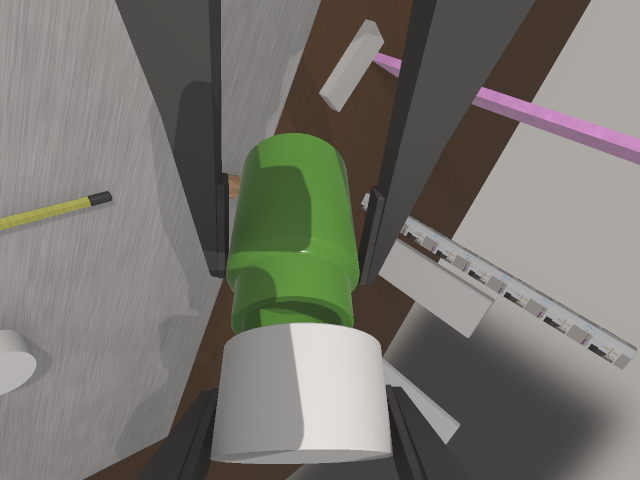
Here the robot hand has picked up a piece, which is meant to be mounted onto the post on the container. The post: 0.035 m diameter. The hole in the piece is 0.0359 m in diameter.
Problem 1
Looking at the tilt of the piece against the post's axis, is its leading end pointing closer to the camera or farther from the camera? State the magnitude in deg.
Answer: Closer, 7°
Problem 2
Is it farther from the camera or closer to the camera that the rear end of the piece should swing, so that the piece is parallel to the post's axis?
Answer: Closer
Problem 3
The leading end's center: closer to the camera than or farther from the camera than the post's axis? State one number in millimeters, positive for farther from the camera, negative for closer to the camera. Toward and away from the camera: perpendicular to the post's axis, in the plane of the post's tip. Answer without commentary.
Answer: -5.0
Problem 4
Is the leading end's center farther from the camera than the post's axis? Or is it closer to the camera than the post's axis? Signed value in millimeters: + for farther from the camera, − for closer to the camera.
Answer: -5.0
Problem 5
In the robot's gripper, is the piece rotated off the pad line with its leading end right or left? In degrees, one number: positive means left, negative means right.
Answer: 0
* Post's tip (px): (292, 327)
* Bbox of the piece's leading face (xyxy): [224, 322, 380, 371]
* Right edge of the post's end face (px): (351, 327)
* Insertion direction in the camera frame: [-0.04, -0.76, 0.65]
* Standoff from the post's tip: 9.3 mm
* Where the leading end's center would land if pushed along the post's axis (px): (302, 319)
